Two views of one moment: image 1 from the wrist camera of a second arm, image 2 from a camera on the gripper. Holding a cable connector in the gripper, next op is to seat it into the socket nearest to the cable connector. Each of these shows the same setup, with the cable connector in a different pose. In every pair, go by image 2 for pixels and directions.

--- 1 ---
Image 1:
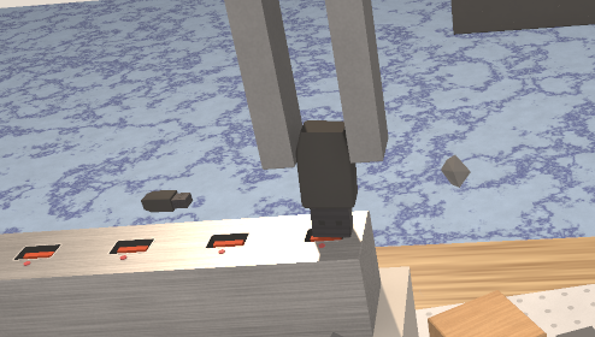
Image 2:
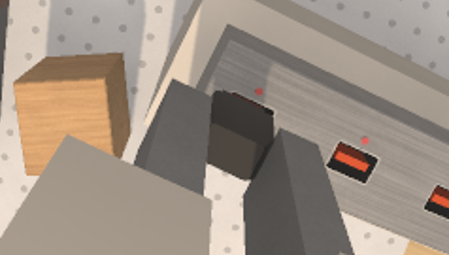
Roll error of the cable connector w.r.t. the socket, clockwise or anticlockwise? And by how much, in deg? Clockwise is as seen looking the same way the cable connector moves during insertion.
0°
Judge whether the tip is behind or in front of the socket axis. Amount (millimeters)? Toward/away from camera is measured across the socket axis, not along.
in front, 1.3 mm
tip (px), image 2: [237, 112]
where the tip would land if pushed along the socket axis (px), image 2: [237, 111]

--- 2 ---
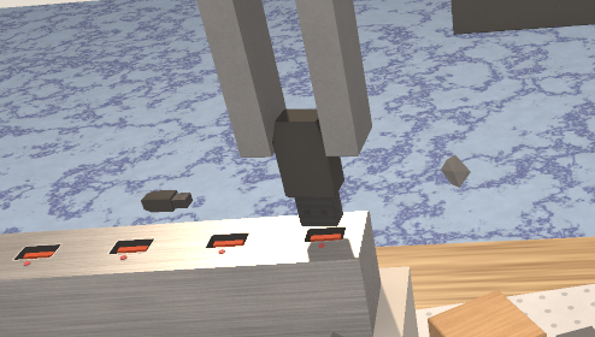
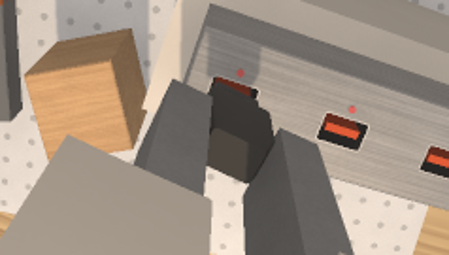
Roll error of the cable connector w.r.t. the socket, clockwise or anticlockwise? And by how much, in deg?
clockwise, 8°
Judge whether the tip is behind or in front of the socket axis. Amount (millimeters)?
0.0 mm
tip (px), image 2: [231, 103]
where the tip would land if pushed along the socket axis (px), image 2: [231, 96]

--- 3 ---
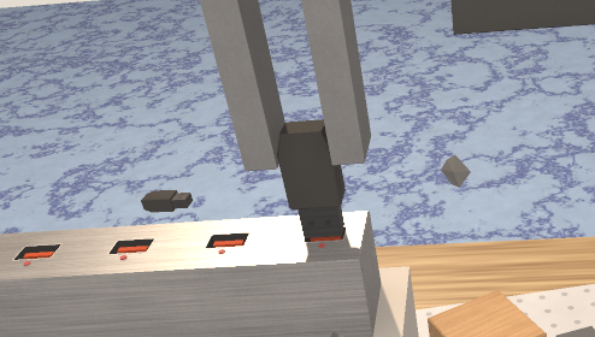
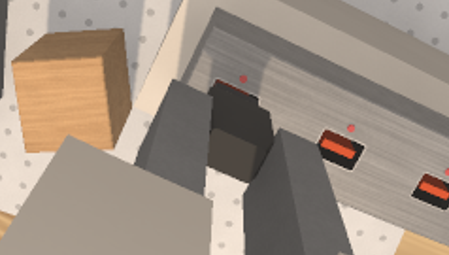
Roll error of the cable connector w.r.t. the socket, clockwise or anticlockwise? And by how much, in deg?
0°
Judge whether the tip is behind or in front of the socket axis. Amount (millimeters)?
0.0 mm
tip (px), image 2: [231, 103]
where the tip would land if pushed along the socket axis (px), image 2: [231, 101]

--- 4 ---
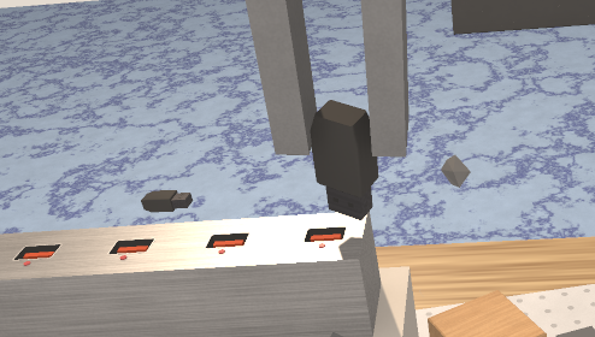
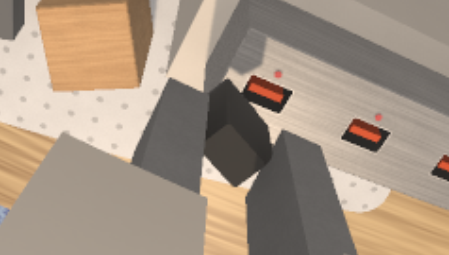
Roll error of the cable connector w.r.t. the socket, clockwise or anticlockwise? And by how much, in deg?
clockwise, 25°
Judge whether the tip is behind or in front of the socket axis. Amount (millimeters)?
in front, 2.3 mm
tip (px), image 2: [231, 103]
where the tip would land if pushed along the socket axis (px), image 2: [231, 88]

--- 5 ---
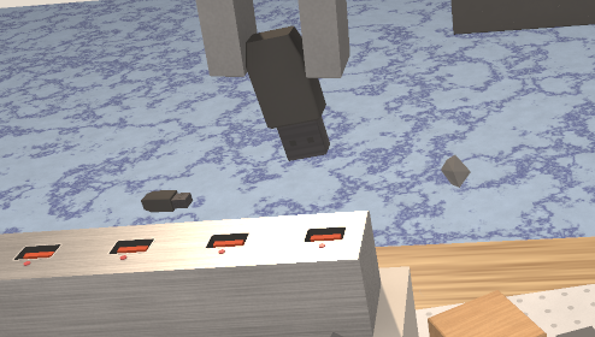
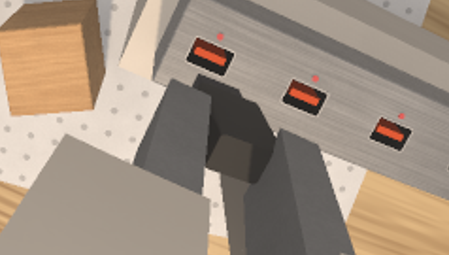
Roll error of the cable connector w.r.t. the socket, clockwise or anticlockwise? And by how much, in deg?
0°
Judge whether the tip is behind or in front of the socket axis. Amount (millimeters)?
behind, 1.3 mm
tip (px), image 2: [212, 93]
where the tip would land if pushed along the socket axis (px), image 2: [208, 61]

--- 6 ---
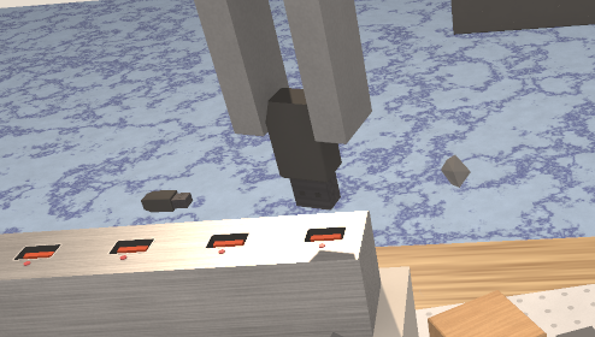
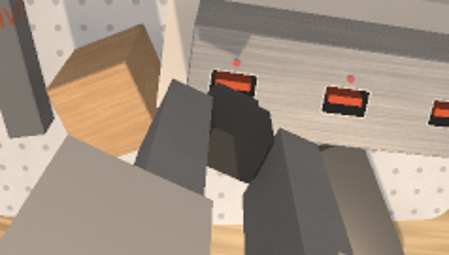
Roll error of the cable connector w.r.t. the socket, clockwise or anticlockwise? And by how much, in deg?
clockwise, 17°
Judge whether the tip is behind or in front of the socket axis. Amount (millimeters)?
in front, 0.2 mm
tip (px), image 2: [231, 103]
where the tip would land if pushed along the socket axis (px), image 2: [232, 85]
